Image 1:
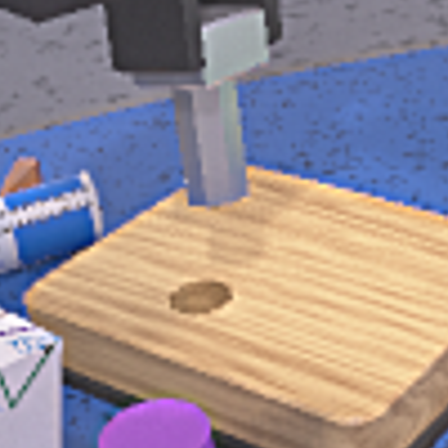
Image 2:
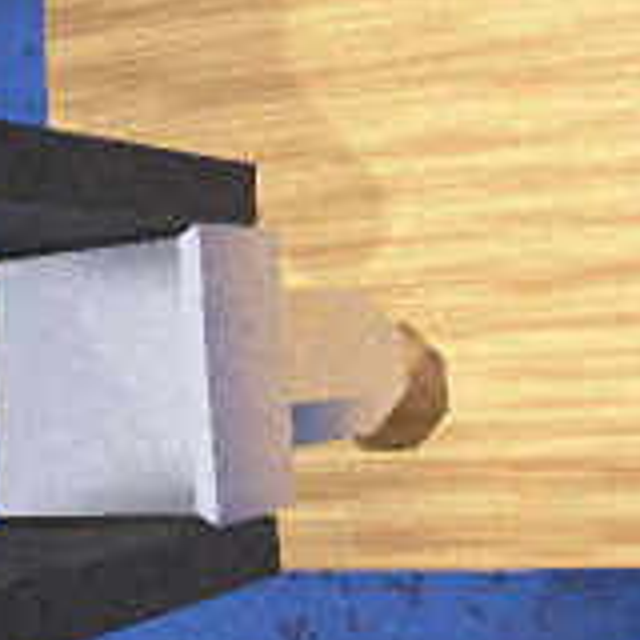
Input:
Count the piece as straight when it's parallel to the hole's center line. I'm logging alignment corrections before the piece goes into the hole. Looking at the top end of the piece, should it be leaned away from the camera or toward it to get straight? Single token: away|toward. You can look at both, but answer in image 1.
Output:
toward
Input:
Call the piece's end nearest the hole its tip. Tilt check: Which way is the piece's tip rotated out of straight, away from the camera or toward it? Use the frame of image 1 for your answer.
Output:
The tip is rotated 7° toward the camera.
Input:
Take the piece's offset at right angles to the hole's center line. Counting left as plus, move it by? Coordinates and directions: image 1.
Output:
7.0 mm
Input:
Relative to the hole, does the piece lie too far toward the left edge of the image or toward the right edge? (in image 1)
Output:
It lies too far toward the right edge.
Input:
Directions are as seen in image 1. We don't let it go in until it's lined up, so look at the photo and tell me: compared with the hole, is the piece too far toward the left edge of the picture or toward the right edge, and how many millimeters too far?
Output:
Toward the right edge, 7.0 mm
